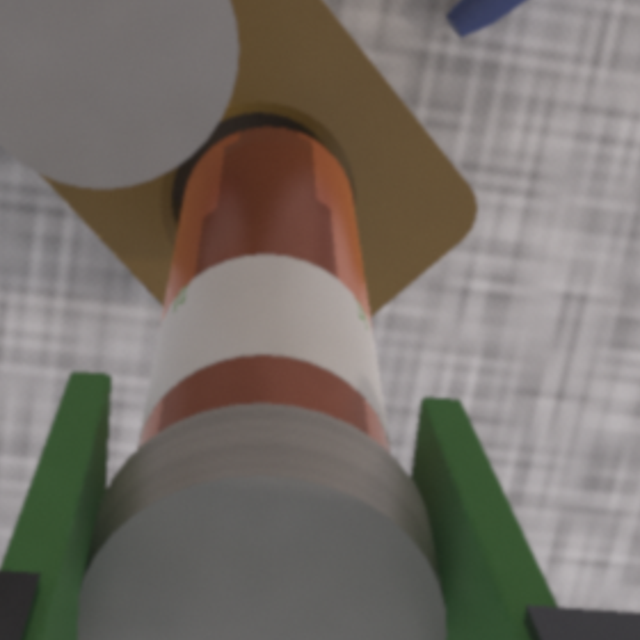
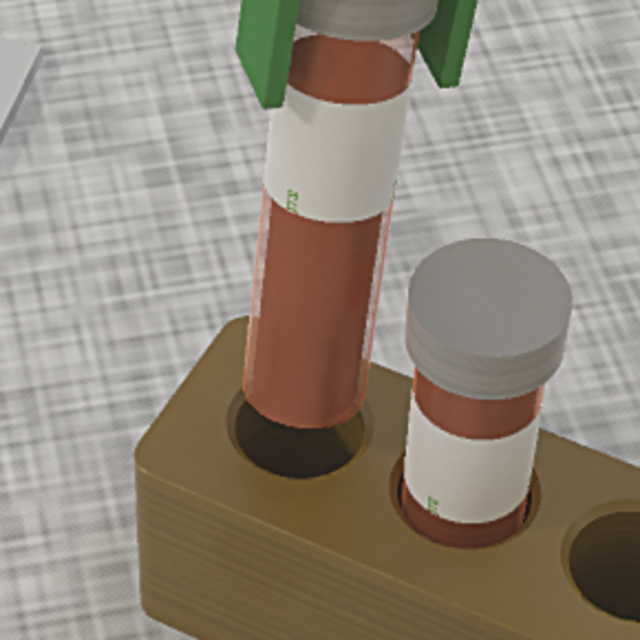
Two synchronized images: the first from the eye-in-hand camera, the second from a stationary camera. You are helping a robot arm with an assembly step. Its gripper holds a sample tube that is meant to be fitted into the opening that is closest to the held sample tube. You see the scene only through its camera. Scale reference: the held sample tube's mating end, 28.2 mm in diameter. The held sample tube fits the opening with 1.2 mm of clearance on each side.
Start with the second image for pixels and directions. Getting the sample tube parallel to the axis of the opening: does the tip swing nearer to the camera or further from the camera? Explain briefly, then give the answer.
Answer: If it were straight, the sample tube would be seen about 41° from end-on
It's seen about 51° from end-on
Its back end leans 51 - 41 = 10° further from the camera, so its tip points nearer to the camera
=> Further
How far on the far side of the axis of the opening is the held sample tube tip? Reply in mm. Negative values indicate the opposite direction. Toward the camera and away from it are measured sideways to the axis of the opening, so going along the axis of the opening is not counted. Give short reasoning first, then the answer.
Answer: The second image: tip at (303, 392), opening at (300, 422)
The first image: tip at (268, 207), opening at (258, 201)
Let g be the gap along the axis, d the offset away from the second image's camera, and s the offset to the right in the second image
s ≈ 0.5 mm
In the second image it looks 6.9 mm out along the axis: 0.65 g + 0.76 d = 6.9
In the first image it looks 0.8 mm across the axis (right is positive): -0.82 d - 0.57 s = 0.8
Solving: g = 12.2 mm, d = -1.3 mm
=> -1.3
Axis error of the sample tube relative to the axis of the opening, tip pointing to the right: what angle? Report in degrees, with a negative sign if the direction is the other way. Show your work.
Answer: Tip at (303, 392)
50 mm back along its center line: (326, 212)
If it were straight, that would be at (310, 237)
The difference has a component of 15.0 px to the right
At about 4.68 px/mm, that's 15.0 / 4.68 = 3.2 mm
Its back end leans asin(3.2 / 50) = 4° that way, so its tip points to the left
=> -4
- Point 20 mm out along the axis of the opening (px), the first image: (273, 226)
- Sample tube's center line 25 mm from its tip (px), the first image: (267, 263)
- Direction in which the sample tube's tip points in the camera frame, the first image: [0.01, -0.46, 0.89]
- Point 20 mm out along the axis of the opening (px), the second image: (302, 365)
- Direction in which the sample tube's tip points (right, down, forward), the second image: [-0.07, 0.78, 0.62]
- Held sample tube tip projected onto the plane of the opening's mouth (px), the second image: (302, 426)
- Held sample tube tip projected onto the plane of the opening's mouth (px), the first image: (259, 193)
